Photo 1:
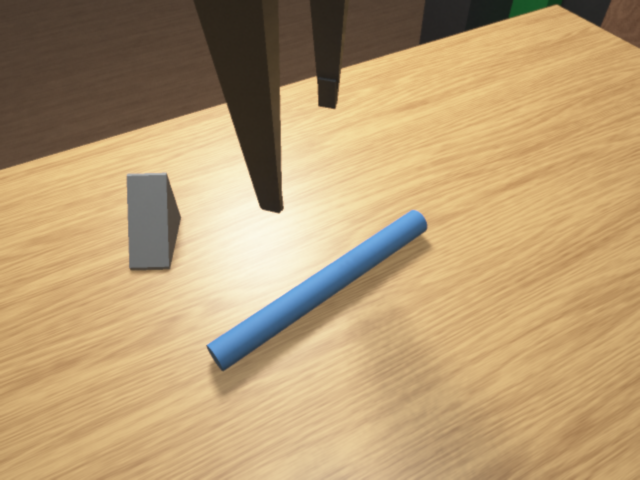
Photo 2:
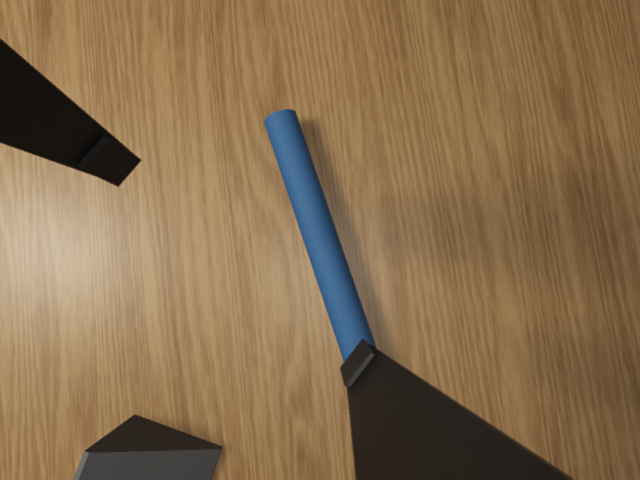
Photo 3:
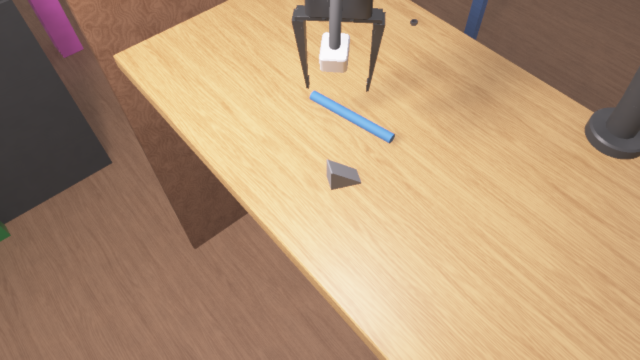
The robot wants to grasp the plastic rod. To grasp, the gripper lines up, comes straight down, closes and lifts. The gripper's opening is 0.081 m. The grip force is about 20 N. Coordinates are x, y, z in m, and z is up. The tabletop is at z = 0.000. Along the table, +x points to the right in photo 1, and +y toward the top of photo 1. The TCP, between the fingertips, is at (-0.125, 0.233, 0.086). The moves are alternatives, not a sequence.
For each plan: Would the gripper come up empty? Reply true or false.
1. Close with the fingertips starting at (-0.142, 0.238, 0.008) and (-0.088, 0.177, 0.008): false
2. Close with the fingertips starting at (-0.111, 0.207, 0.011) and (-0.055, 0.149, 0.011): true
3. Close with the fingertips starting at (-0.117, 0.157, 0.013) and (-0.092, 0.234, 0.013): true
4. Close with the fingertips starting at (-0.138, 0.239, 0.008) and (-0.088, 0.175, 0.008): false
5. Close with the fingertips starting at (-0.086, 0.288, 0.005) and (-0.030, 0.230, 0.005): false
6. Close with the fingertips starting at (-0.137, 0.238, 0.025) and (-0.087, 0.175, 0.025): true
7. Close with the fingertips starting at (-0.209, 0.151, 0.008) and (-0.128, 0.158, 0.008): true
